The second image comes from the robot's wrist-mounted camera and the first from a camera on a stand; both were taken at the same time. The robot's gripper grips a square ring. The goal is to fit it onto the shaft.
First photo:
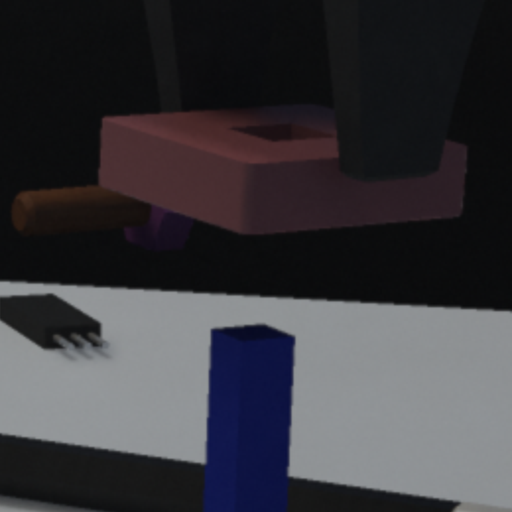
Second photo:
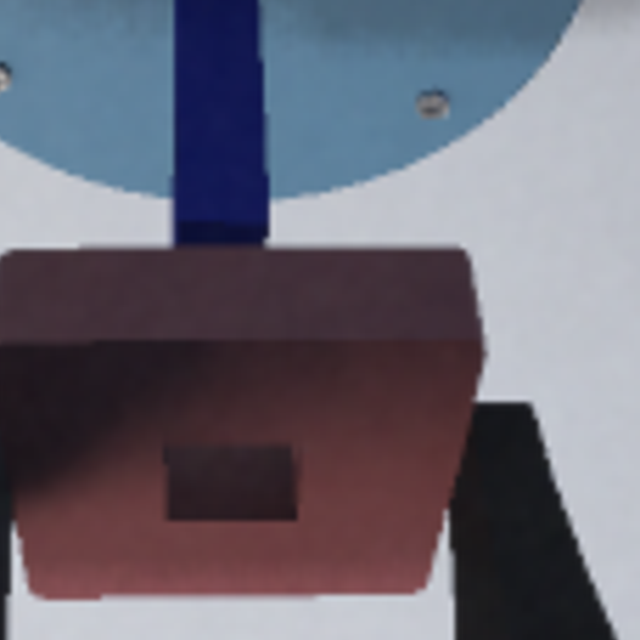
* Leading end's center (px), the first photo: (278, 200)
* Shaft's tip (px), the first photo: (252, 332)
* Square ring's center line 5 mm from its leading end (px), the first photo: (280, 162)
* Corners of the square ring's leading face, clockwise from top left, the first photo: (94, 185), (307, 168), (467, 216), (245, 236)
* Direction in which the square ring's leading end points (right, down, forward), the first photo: [-0.03, 0.95, 0.31]
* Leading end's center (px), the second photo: (229, 391)
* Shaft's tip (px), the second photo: (219, 253)
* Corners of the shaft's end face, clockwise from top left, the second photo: (178, 219), (270, 225), (259, 285), (171, 280)
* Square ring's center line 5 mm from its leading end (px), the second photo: (231, 442)
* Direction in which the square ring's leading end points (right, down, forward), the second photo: [-0.01, -0.85, 0.53]
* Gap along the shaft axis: 17.4 mm
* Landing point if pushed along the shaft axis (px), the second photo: (226, 232)
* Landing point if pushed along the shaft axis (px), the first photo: (272, 331)

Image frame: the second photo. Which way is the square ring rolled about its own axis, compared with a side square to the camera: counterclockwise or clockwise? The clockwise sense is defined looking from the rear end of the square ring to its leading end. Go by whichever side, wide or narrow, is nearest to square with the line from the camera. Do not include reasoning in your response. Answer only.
Clockwise

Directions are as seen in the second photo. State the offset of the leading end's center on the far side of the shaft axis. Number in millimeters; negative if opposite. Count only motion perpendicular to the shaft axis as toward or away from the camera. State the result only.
-2.7

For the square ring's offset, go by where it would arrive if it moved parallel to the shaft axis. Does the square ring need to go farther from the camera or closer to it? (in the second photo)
Farther from the camera, by 2.7 mm.

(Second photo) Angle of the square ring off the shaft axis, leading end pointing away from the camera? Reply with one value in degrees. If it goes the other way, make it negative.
1

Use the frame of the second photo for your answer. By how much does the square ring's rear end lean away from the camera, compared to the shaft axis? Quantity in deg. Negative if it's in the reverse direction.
-1

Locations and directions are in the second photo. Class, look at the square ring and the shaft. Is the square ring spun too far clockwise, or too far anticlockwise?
anticlockwise

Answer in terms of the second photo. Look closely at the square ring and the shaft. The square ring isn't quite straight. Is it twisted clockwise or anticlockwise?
anticlockwise

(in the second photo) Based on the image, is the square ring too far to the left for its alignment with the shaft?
No

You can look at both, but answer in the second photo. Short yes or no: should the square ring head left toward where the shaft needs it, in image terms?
Yes
